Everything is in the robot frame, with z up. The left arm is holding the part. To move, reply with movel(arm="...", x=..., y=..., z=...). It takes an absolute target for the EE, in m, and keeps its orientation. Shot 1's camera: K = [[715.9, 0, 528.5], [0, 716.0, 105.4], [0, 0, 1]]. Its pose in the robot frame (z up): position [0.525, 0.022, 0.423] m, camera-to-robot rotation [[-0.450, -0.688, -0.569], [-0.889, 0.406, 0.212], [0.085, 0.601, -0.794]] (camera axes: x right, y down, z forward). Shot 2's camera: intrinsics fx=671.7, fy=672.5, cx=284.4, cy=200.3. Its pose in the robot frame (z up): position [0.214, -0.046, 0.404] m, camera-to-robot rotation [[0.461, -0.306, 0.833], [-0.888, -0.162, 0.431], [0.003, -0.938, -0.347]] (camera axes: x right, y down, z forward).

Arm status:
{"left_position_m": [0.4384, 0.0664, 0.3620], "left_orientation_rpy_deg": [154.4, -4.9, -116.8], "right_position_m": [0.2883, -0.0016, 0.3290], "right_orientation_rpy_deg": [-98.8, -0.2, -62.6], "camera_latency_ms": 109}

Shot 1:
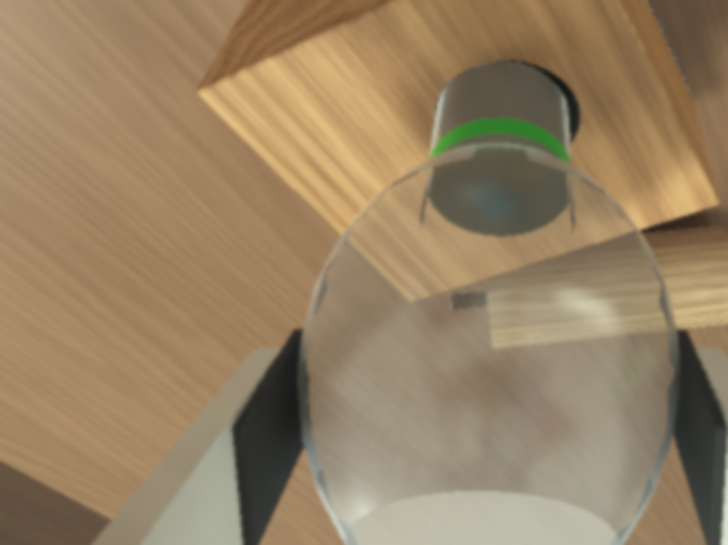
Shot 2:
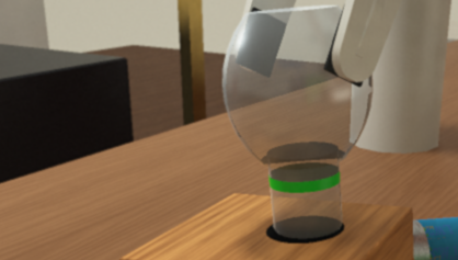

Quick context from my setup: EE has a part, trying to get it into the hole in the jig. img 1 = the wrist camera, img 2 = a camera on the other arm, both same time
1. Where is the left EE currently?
[0.4384, 0.0664, 0.3620]
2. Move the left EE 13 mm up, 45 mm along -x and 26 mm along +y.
movel(arm="left", x=0.3934, y=0.0924, z=0.3750)
